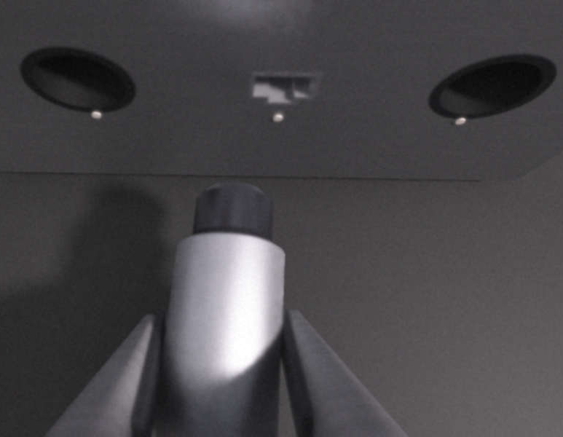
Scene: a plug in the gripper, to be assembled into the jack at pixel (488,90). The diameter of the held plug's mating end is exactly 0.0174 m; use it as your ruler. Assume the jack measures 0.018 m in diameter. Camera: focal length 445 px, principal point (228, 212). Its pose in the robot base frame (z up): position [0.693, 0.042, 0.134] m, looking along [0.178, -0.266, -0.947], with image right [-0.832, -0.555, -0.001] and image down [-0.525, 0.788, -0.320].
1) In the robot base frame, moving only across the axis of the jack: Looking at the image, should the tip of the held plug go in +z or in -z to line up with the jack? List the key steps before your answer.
Move right ≈ 53.2 mm, along [-0.81, -0.51, 0.29]
Move away from the camera ≈ -1.4 mm, along [-0.25, -0.16, -0.96]
z: 53.2 × 0.29 + -1.4 × -0.96 = 16.8 mm
Final answer: +z

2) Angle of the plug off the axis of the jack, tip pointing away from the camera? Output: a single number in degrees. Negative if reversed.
+6

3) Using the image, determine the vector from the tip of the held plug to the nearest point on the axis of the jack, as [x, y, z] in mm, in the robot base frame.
[-42.5, -27.2, 16.9]

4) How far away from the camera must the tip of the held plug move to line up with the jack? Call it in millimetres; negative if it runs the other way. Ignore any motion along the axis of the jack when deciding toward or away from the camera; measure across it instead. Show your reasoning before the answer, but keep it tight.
Tip at (235, 193), jack at (488, 90)
Gap along the axis ≈ 16.9 mm
Pushed straight in, it lands at (236, 127)
Its miss has a component of 3.3 px away from the camera
Scale that way ≈ 2.36 px/mm
Offset = 3.3 / 2.36 = 1.4 mm
Final answer: -1.4

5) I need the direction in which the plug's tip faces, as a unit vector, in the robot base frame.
[0.48, -0.87, -0.08]
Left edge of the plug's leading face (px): (210, 195)
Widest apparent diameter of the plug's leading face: 53 px
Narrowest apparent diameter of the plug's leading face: 23 px
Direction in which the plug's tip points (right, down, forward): [0.09, -0.91, 0.40]
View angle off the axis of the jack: 60°
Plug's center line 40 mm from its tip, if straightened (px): (233, 383)
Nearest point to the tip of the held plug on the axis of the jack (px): (503, 166)
